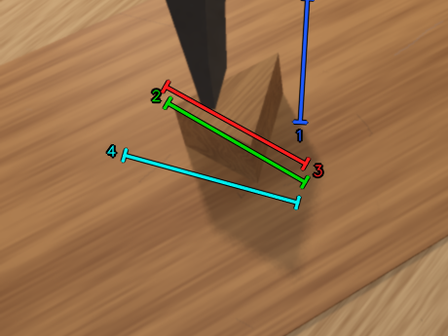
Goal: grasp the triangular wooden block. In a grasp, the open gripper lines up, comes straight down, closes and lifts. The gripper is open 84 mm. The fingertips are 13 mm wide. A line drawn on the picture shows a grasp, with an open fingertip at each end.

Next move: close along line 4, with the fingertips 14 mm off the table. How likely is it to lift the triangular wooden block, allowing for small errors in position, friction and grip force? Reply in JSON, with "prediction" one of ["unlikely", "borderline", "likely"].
{"prediction": "unlikely"}
